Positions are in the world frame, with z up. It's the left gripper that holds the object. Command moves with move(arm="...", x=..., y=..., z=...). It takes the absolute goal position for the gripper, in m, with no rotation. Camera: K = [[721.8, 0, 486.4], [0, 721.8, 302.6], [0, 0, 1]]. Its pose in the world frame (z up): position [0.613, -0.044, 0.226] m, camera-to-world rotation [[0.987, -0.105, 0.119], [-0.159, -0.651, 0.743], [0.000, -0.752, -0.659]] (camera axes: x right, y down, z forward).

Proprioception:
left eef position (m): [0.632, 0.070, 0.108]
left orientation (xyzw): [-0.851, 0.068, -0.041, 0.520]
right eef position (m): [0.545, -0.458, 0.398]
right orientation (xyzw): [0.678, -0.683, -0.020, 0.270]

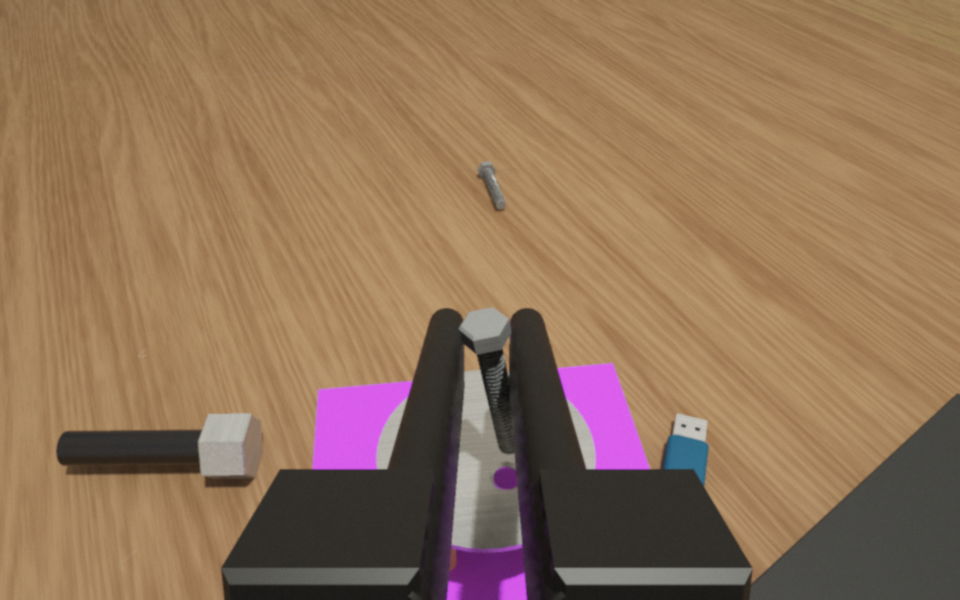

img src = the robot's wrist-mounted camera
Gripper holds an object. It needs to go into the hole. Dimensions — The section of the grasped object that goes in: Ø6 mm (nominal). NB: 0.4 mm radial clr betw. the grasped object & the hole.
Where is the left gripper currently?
[0.632, 0.070, 0.108]
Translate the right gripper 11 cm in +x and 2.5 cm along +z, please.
move(arm="right", x=0.655, y=-0.458, z=0.423)
